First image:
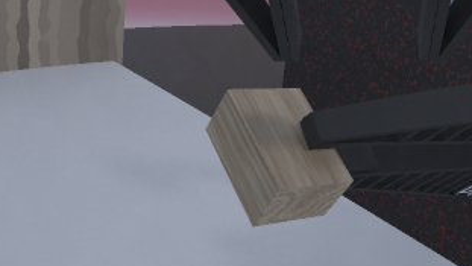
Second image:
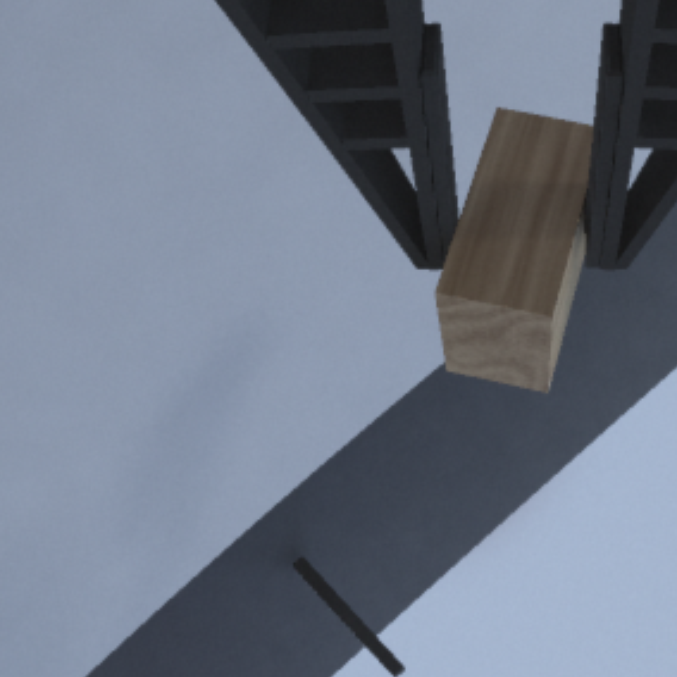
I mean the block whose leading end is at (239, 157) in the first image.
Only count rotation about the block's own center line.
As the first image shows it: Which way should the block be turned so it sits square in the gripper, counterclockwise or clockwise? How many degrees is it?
14° clockwise
